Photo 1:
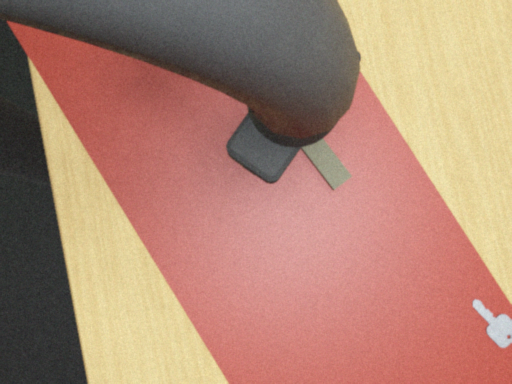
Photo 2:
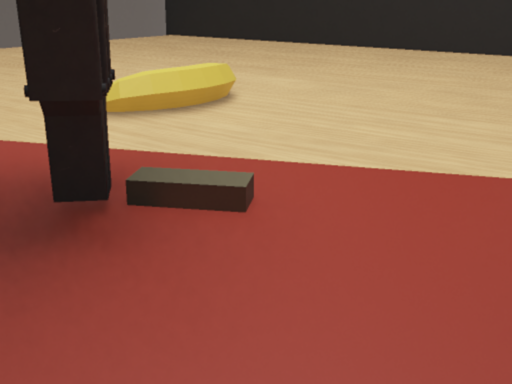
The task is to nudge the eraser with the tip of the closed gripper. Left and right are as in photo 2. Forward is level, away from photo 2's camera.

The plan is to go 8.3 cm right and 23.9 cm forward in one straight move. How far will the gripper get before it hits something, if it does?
About 2.4 cm
